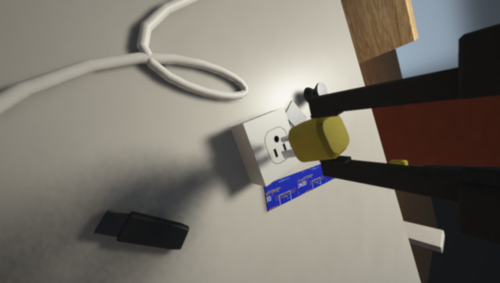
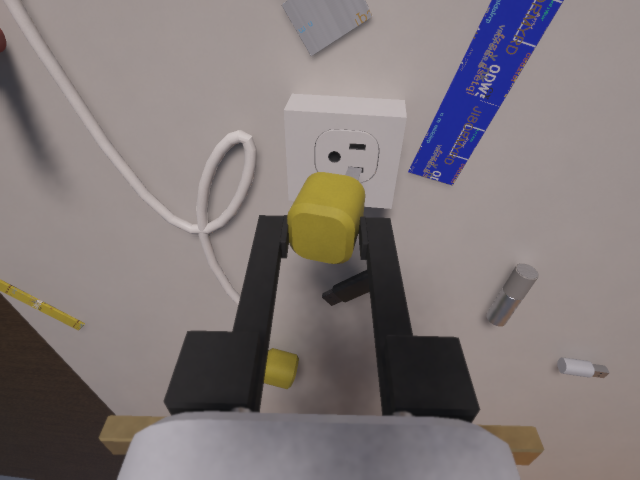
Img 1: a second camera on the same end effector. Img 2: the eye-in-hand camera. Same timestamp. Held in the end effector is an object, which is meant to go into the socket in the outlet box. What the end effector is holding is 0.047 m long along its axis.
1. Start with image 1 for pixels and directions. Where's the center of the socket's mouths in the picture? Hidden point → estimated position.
(278, 145)
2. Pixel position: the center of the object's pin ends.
(285, 146)
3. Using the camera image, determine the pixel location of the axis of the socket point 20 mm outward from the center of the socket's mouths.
(295, 143)
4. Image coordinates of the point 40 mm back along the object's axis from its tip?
(327, 135)
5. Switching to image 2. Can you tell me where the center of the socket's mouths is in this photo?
(346, 157)
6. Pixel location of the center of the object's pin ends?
(343, 178)
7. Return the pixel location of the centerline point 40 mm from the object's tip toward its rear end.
(322, 229)
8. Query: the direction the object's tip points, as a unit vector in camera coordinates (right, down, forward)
[0.26, -0.63, 0.73]
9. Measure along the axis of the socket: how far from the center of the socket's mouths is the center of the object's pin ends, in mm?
12.0 mm
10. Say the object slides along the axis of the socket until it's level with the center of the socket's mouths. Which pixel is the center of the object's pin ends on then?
(345, 165)
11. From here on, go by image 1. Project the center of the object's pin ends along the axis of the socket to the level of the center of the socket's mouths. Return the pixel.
(275, 147)
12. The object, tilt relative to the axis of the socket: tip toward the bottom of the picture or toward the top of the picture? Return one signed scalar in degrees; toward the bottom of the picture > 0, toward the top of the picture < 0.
7.5
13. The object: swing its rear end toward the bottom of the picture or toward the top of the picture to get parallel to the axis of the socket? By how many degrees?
down, 7.5°
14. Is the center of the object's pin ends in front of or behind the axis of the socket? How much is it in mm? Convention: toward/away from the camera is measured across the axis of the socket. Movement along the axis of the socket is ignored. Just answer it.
in front, 4.3 mm
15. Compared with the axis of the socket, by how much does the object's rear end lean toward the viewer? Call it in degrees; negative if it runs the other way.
2.5
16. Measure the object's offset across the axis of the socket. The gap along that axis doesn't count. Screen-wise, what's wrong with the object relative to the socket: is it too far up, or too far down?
It's too far down on the screen.
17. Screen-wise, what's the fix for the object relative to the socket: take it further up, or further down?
Take it further up on the screen.
